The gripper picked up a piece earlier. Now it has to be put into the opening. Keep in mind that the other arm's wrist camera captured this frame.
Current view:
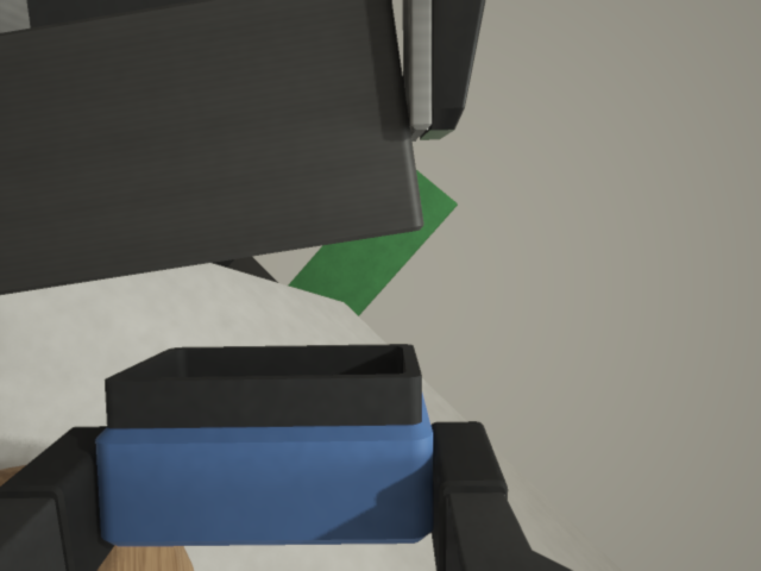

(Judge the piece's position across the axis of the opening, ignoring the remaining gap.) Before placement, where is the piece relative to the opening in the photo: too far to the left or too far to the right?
It's too far to the left.

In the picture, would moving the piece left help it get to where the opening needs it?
No

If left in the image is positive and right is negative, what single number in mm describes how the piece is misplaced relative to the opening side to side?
+5.2 mm

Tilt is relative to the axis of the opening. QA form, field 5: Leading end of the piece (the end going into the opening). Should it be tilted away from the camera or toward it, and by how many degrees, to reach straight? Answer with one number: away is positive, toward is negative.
-2°

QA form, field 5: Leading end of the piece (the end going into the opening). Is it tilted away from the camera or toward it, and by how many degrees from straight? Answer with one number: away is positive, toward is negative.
2°

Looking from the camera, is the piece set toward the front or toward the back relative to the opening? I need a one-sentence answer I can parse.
It is set toward the front.

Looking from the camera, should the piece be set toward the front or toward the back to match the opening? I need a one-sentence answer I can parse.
It should be set toward the back.

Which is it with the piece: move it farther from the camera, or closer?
Move it farther from the camera, 29.4 mm.

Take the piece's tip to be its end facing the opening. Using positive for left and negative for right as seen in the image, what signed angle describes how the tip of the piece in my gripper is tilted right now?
-8°

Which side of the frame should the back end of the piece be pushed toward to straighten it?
Right
